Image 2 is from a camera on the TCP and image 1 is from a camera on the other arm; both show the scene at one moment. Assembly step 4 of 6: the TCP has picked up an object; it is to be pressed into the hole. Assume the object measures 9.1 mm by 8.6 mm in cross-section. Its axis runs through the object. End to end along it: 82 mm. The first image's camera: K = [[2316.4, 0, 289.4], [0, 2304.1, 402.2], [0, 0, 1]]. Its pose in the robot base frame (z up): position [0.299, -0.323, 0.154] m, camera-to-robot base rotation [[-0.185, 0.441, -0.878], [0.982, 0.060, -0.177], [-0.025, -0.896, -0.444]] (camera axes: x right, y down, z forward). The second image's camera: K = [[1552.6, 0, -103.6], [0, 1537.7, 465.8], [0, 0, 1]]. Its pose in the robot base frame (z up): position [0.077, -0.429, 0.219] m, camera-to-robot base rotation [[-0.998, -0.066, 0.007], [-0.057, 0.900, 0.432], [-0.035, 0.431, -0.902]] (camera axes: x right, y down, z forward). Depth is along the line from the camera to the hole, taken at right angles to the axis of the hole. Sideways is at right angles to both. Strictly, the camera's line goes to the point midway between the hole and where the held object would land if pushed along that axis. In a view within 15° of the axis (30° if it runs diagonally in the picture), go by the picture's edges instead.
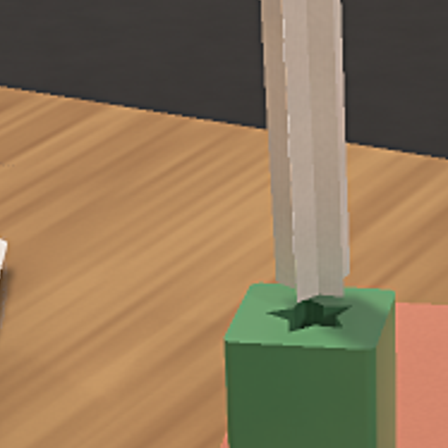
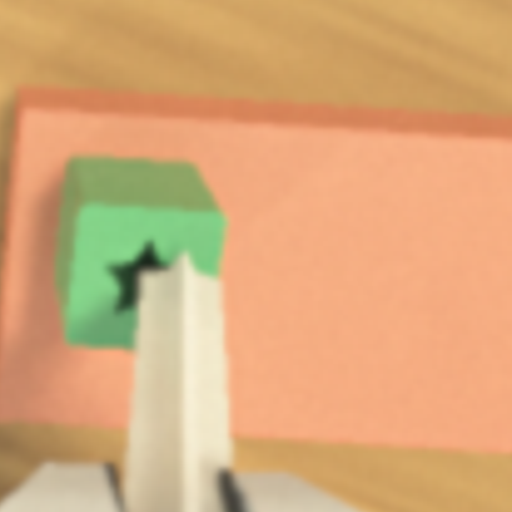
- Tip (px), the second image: (180, 288)
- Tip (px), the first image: (315, 283)
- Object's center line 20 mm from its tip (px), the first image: (308, 136)

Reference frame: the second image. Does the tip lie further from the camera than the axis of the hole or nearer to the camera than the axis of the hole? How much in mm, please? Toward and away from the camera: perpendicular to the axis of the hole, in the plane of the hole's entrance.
2 mm further
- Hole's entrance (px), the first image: (311, 315)

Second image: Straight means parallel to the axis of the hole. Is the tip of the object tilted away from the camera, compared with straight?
Yes
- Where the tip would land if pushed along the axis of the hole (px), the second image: (177, 282)
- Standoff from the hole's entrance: 2 mm
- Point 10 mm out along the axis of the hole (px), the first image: (309, 237)
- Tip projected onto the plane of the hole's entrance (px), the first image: (315, 301)
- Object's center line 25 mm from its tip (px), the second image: (179, 365)
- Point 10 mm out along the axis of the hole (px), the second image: (154, 309)
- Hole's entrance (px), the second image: (144, 281)

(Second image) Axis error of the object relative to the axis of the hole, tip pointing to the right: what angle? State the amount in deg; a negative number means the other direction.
7

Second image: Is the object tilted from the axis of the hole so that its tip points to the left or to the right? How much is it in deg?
7° right
